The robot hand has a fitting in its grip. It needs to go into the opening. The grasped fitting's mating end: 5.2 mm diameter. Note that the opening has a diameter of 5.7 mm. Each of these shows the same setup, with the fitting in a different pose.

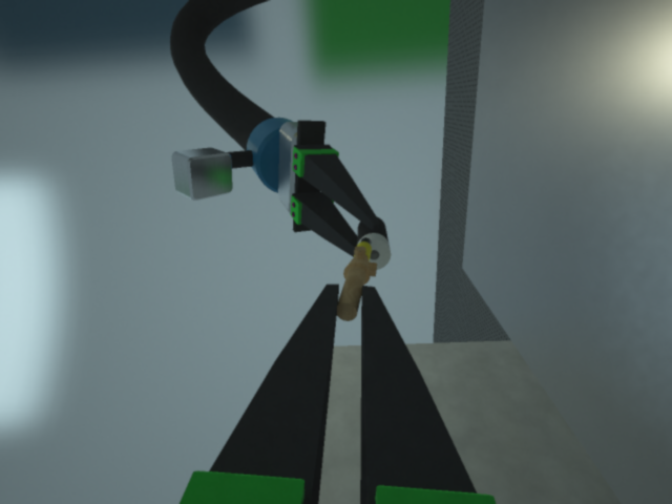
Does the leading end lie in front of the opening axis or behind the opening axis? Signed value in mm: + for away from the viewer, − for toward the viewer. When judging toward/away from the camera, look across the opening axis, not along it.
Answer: -9.0
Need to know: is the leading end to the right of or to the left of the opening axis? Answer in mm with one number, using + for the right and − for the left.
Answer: -3.6
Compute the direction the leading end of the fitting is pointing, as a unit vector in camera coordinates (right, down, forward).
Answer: [0.19, -0.43, 0.88]
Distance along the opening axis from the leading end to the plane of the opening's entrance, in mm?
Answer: 3.5 mm

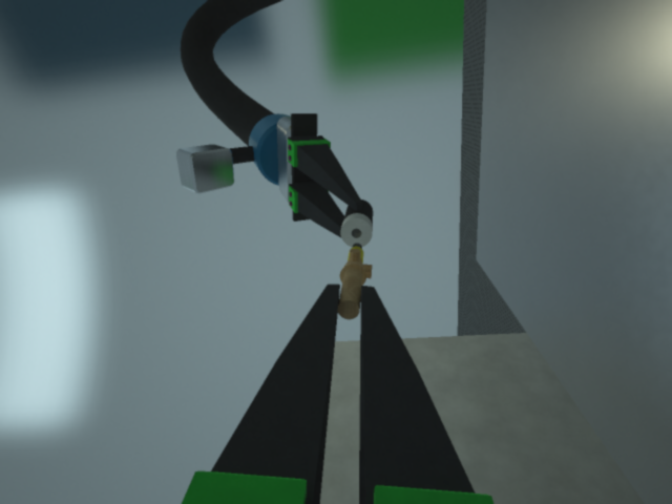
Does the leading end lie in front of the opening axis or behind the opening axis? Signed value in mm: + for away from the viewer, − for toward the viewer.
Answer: 0.4
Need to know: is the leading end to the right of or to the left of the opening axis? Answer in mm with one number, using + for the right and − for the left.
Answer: 1.4
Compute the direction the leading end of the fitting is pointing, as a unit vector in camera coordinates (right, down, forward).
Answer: [0.11, -0.37, 0.92]
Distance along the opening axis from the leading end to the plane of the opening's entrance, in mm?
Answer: 18.2 mm

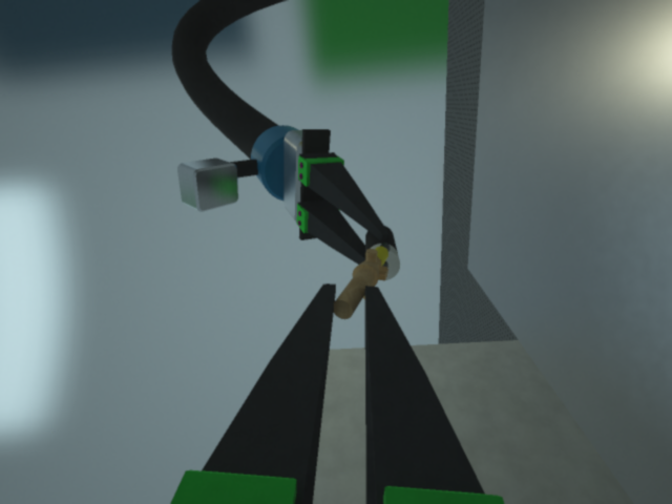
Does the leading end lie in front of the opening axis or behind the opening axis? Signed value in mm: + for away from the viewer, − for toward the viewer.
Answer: -11.1
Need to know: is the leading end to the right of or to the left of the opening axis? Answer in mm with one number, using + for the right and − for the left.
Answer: 2.4
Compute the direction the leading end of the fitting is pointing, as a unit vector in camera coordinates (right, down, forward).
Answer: [0.37, -0.38, 0.85]
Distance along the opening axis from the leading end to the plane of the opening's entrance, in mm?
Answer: 2.7 mm
